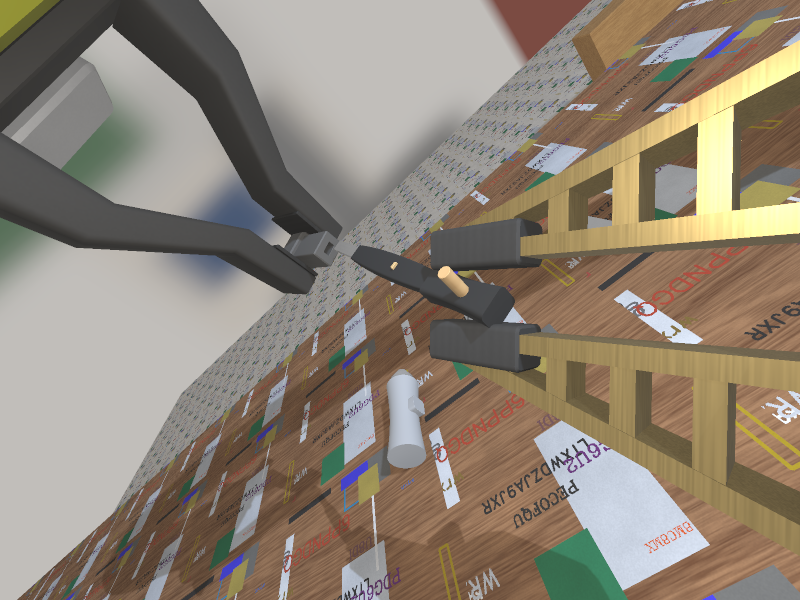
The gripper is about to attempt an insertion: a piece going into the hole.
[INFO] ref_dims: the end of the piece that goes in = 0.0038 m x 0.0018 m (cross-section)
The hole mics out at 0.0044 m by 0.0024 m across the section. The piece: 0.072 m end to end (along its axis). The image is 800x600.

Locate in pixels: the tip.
(338, 246)
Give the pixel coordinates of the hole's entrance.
(329, 248)
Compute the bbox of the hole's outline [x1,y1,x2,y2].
[323, 241, 334, 255]
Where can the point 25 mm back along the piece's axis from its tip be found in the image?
(375, 260)
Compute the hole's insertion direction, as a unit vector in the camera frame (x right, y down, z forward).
[-0.68, -0.01, 0.73]
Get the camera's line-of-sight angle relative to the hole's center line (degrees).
33
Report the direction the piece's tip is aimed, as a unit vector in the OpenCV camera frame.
[-0.56, -0.28, 0.78]
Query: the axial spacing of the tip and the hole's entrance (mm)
3.3
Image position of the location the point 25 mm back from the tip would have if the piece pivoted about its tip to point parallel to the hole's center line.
(386, 238)
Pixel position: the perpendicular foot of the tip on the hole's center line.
(334, 247)
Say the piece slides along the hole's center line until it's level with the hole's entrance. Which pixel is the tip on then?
(333, 247)
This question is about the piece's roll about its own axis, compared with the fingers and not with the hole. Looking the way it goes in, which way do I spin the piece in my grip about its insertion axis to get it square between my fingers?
Counterclockwise
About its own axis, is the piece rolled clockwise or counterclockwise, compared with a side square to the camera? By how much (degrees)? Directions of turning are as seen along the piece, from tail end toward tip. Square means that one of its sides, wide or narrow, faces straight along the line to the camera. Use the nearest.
16 degrees clockwise
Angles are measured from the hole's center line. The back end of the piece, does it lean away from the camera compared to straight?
No
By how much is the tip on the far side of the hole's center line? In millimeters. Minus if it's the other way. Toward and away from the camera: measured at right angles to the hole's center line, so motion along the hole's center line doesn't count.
1.9
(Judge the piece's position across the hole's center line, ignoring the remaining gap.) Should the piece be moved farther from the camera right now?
No
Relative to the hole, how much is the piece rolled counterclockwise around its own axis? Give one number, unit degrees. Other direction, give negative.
0
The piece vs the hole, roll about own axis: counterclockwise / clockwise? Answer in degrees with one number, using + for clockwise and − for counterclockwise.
0
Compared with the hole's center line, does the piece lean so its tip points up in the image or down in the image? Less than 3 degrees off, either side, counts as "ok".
Up
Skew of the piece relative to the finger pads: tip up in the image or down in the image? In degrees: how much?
16 degrees up
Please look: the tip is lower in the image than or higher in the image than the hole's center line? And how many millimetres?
0.3 mm higher
